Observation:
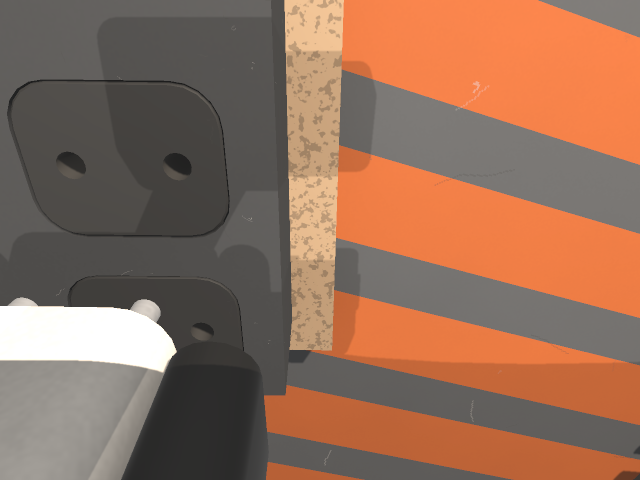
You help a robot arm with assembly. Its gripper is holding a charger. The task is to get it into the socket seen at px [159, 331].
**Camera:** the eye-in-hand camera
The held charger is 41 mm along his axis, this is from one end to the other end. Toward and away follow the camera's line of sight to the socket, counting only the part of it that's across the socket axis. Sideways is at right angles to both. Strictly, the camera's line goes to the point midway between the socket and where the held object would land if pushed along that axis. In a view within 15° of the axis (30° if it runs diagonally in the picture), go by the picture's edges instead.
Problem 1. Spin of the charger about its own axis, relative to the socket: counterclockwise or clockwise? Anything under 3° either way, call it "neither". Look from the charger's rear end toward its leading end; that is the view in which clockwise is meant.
neither
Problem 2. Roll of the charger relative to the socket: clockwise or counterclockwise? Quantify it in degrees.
counterclockwise, 1°
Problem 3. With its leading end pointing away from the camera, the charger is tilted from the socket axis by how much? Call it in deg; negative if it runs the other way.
1
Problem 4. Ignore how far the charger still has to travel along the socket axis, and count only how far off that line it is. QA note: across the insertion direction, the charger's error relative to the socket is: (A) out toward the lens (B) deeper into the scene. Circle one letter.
A
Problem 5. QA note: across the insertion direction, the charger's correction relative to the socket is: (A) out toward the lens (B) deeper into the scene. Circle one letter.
B
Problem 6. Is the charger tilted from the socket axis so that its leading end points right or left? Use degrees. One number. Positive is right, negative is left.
2
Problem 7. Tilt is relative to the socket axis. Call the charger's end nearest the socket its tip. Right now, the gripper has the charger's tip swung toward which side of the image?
Right
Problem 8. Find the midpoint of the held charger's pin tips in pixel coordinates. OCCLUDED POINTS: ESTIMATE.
[87, 308]
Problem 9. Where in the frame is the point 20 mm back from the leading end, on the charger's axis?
[3, 410]
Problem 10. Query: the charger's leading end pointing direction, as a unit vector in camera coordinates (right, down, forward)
[0.02, -0.46, 0.89]
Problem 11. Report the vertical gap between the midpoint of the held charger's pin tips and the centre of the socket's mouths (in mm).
20.4 mm
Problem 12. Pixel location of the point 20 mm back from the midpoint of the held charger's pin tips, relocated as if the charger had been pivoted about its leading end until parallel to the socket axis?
[9, 414]
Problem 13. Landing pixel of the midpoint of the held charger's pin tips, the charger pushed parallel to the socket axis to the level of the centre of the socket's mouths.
[135, 243]
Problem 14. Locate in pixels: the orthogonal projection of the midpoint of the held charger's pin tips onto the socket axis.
[123, 406]
